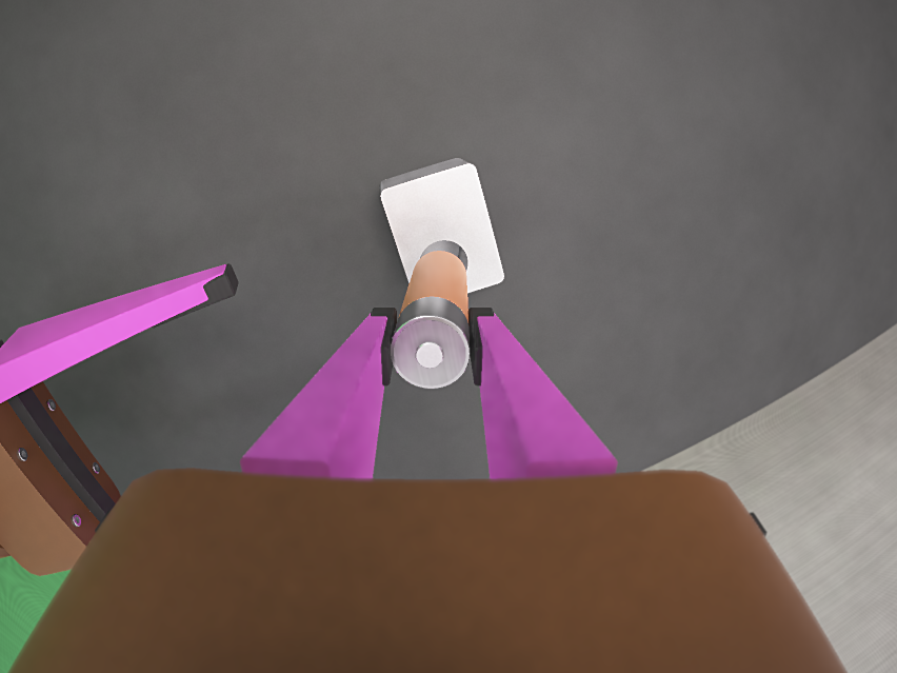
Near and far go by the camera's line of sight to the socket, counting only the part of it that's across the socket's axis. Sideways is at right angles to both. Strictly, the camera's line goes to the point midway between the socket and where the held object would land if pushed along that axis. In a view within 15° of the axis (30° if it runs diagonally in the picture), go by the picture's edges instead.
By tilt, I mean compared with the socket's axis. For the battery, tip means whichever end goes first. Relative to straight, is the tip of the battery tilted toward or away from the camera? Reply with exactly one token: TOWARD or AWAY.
AWAY
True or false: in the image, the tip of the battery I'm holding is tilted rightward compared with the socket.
True
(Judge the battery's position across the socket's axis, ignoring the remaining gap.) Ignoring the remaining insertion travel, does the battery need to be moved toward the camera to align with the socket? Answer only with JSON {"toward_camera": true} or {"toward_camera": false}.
{"toward_camera": false}
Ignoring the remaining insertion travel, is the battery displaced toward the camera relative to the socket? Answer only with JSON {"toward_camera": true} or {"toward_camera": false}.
{"toward_camera": true}
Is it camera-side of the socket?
Yes.
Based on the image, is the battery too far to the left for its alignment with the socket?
Yes
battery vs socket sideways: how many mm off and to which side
4 mm, left
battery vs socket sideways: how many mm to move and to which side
4 mm, right
